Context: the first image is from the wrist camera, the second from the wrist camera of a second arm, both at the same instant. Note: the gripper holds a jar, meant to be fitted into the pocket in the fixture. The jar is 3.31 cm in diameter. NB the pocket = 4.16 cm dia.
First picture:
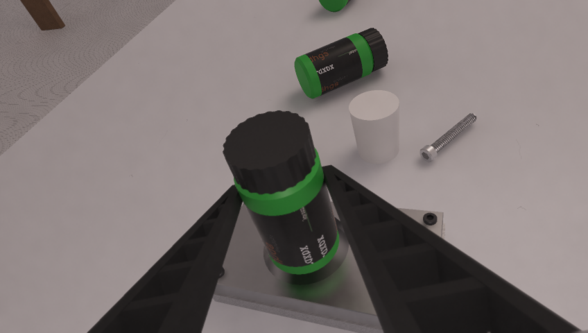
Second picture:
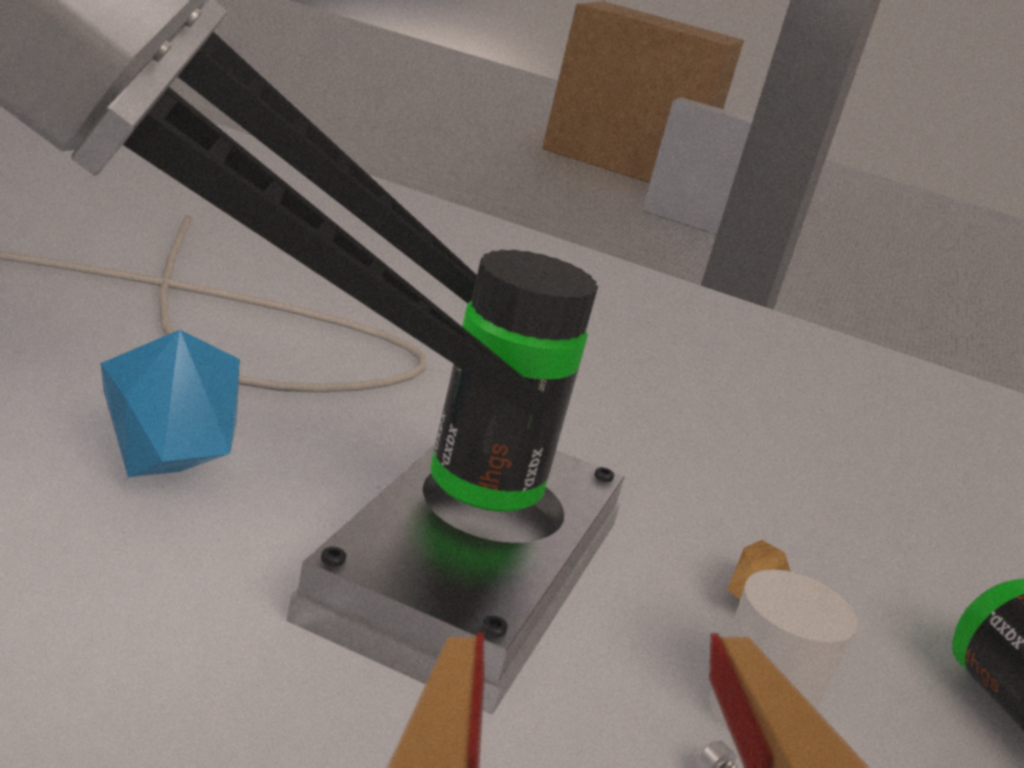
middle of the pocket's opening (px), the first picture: (305, 244)
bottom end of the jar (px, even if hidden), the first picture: (304, 244)
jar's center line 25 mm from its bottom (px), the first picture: (291, 210)
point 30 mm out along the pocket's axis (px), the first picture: (290, 204)
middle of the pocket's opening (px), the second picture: (494, 500)
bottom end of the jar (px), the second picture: (486, 483)
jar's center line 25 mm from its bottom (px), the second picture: (505, 406)
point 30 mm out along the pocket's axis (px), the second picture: (517, 408)
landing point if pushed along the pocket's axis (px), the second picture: (482, 498)
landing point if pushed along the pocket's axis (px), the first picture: (306, 250)
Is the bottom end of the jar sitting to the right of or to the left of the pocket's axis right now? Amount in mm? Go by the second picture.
3.3 mm left
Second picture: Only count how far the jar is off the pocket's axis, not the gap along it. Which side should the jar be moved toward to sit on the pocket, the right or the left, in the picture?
right
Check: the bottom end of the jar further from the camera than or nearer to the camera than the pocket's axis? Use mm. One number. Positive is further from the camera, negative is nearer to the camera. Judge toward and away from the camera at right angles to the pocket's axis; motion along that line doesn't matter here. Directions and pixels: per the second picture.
-0.6
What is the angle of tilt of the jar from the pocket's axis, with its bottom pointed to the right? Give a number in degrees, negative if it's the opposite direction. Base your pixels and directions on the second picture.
0
